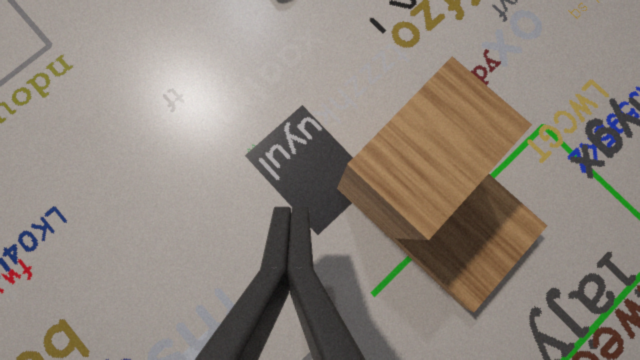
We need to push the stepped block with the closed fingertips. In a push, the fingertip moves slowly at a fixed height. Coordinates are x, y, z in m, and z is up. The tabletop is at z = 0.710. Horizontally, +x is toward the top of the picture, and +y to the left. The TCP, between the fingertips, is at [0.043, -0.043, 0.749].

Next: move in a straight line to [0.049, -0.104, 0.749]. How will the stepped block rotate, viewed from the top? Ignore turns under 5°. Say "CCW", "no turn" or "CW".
CCW

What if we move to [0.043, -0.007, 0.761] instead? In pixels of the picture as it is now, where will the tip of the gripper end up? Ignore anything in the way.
[189, 220]

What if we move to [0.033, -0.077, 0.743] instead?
[378, 246]

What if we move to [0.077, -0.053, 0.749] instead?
[318, 137]

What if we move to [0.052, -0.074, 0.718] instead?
[361, 204]
